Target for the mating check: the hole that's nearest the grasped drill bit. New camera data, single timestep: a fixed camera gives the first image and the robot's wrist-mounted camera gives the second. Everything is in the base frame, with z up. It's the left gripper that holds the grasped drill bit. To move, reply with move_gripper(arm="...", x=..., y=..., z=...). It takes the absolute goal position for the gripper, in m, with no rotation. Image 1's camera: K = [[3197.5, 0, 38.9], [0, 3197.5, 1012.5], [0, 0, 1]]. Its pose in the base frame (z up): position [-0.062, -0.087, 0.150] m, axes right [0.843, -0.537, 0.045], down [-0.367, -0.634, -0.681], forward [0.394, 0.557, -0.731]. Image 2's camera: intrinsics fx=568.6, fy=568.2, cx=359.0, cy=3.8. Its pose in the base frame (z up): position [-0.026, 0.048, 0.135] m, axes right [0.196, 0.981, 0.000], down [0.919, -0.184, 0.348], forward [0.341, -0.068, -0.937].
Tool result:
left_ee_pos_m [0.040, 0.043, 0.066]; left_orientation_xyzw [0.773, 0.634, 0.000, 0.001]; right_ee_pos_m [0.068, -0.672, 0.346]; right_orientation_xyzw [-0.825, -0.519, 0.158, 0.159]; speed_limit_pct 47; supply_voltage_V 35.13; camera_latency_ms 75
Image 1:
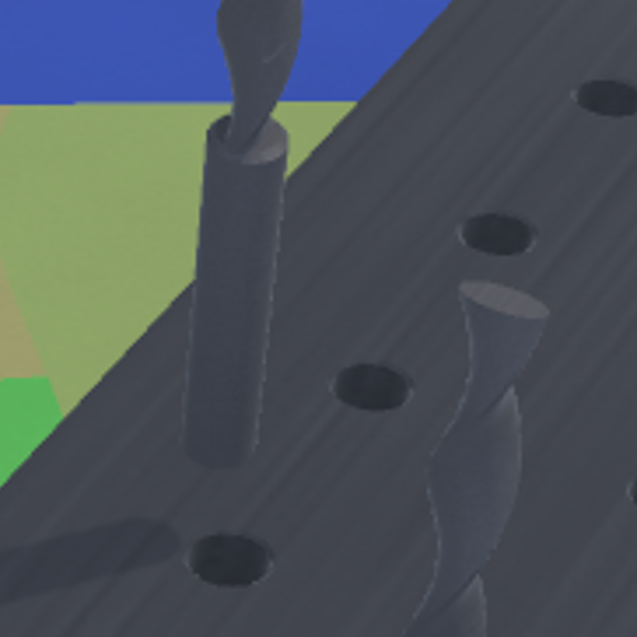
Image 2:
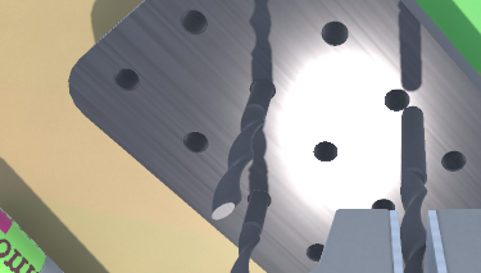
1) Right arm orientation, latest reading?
[-0.825, -0.519, 0.158, 0.159]
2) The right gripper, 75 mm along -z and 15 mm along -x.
move_gripper(arm="right", x=0.053, y=-0.672, z=0.271)
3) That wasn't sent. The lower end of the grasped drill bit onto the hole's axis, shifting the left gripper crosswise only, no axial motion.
move_gripper(arm="left", x=0.039, y=0.040, z=0.066)
